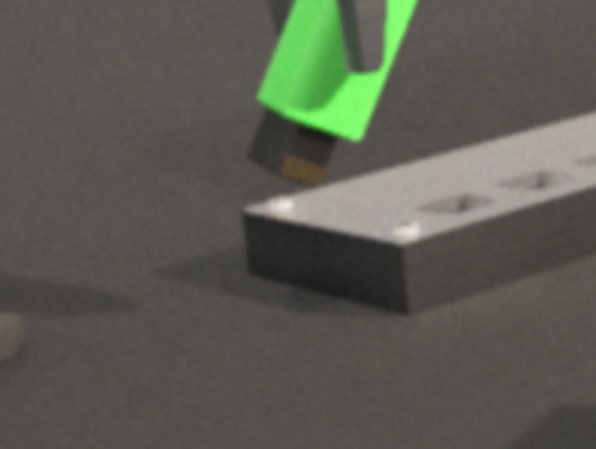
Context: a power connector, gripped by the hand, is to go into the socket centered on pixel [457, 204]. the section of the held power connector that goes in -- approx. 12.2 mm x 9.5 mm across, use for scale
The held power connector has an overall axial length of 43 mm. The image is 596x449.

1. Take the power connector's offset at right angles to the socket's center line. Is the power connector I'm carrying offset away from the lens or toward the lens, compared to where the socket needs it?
It's offset toward the lens.
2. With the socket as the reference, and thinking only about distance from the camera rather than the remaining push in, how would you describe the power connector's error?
Closer to the camera than the target
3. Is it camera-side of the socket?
Yes.
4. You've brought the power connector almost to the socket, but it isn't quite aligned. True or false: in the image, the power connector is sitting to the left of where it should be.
True
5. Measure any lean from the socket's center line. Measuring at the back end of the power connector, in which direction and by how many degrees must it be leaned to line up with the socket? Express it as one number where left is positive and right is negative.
+28°
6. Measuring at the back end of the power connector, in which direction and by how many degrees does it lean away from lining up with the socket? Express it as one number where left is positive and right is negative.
-28°
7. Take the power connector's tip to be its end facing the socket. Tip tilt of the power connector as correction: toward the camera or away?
As correction, the tip should be tilted 6° away from the camera.
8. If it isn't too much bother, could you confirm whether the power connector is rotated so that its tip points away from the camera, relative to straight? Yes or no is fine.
No
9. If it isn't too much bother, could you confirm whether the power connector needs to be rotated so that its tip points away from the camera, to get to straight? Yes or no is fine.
Yes
